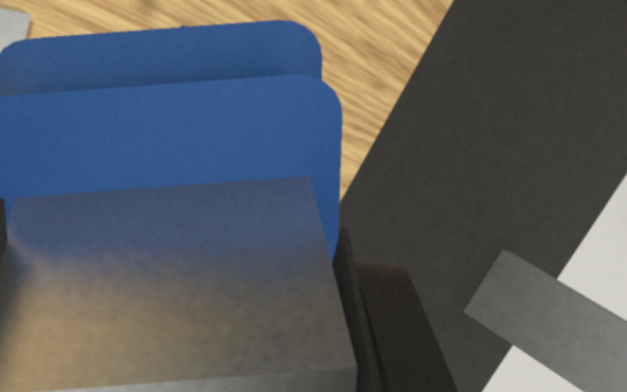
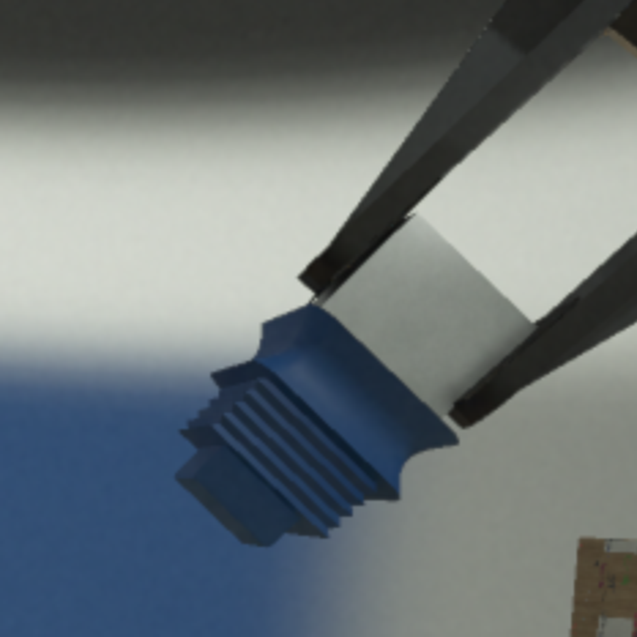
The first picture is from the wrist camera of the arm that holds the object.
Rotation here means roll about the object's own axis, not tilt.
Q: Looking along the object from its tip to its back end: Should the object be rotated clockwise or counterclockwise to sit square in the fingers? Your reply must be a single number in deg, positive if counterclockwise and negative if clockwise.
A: 10
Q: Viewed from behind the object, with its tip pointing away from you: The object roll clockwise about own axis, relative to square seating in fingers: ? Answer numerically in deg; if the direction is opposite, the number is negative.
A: -10
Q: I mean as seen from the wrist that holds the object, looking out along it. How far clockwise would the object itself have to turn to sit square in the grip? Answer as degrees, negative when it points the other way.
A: 10
